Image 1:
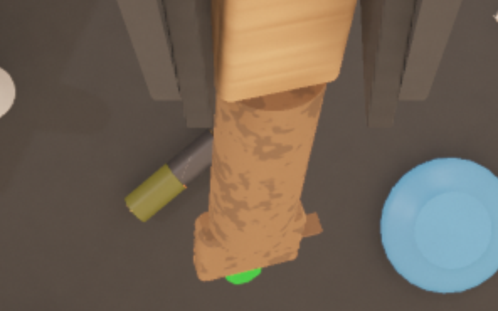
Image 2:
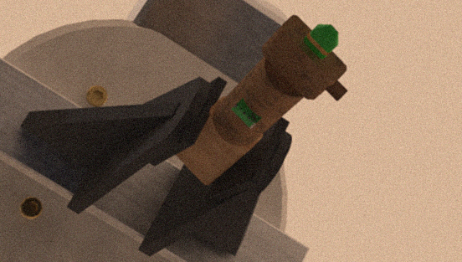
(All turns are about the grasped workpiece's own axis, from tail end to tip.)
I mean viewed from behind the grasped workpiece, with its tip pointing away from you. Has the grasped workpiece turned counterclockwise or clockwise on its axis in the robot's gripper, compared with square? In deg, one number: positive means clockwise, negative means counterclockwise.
-17
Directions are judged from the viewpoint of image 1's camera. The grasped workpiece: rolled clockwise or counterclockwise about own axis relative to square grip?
Counterclockwise
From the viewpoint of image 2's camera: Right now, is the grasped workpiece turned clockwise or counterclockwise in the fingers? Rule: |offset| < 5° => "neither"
Clockwise
